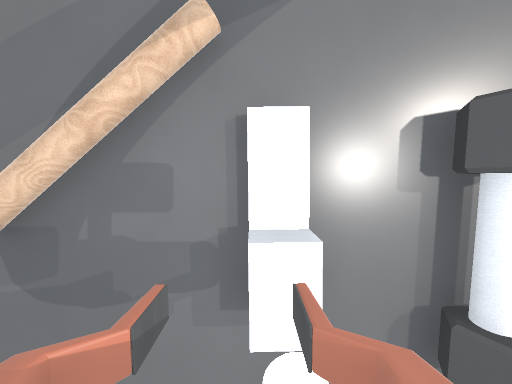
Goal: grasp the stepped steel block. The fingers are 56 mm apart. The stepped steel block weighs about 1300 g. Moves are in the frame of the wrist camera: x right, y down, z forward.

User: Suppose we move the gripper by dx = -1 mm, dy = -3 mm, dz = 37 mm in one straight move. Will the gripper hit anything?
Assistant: Yes.

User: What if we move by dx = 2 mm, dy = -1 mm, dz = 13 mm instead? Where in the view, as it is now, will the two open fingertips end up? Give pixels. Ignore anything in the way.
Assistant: [181, 287] and [292, 286]

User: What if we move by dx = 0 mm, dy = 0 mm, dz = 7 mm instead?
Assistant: [174, 294] and [290, 293]

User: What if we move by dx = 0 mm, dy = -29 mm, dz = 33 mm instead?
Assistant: [190, 225] and [283, 225]

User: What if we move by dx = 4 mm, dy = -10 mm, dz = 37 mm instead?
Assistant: [199, 256] and [289, 255]

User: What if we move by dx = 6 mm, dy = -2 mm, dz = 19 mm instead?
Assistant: [194, 279] and [299, 279]

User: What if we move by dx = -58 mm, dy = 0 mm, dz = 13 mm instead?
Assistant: [65, 289] and [175, 288]

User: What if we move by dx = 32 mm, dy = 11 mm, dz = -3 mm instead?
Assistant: [238, 330] and [365, 329]

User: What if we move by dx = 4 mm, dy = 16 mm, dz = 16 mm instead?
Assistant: [188, 317] and [295, 316]
